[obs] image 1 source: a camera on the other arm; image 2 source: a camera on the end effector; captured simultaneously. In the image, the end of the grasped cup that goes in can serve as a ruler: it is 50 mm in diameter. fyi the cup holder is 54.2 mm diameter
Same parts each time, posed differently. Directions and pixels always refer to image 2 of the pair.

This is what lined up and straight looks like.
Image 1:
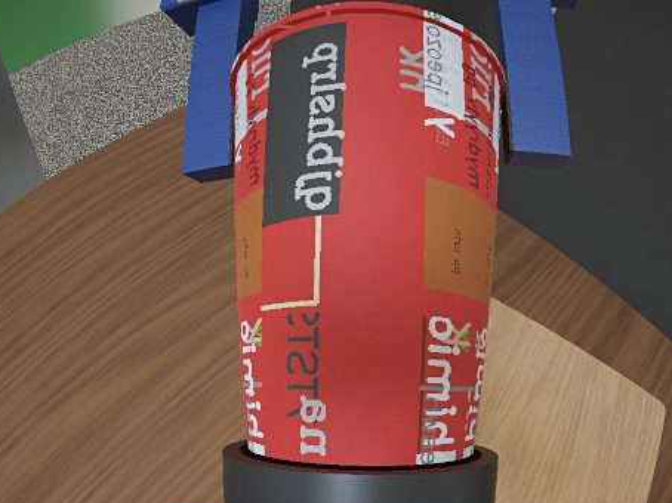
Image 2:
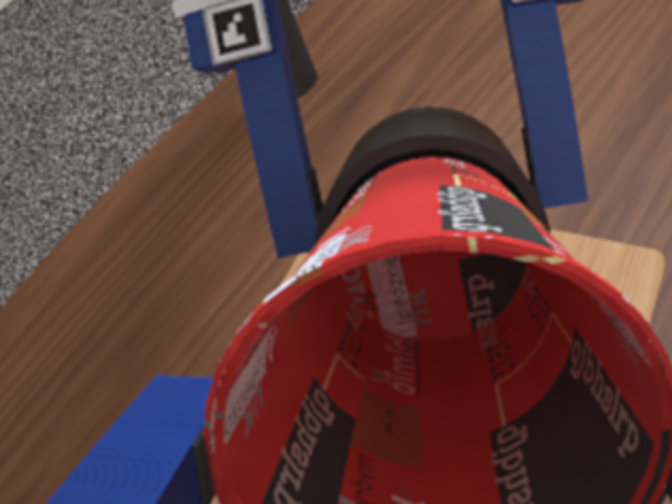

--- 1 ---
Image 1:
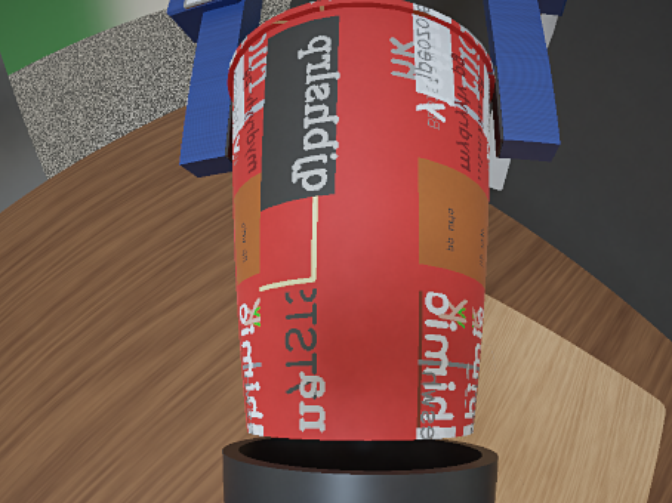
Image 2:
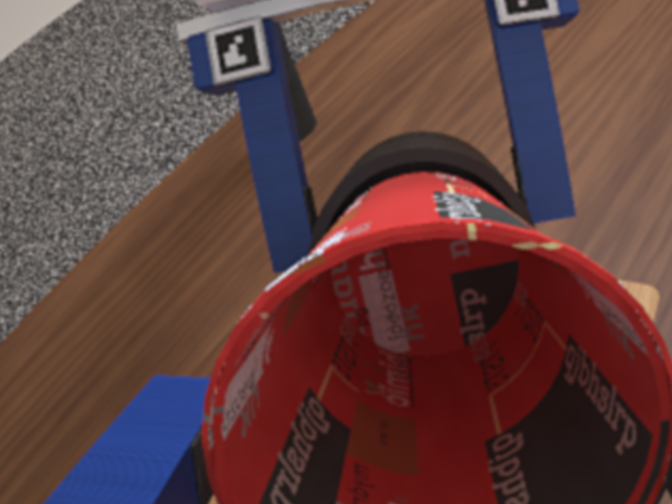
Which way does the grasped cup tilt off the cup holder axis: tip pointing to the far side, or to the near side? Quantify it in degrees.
Near side, 2°
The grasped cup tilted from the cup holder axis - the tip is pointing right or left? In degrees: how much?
Left, 1°

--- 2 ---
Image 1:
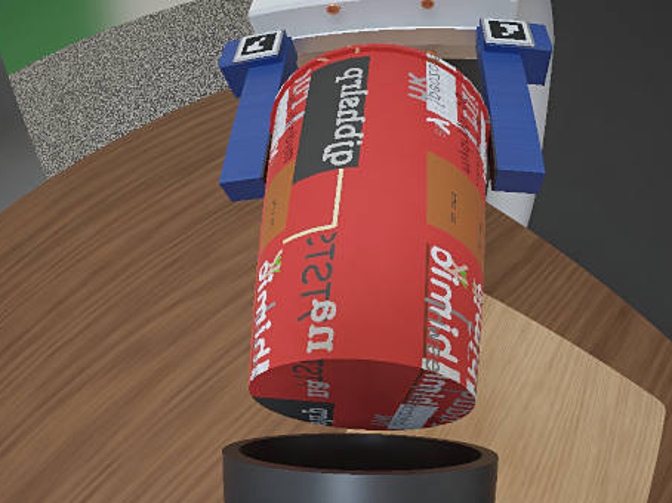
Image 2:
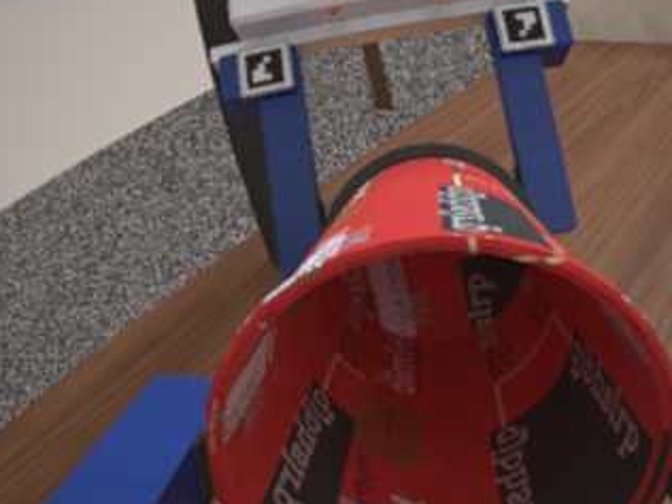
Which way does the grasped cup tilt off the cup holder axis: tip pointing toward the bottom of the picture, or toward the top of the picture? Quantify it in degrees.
Up, 20°
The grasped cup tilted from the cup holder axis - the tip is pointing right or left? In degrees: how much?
0°
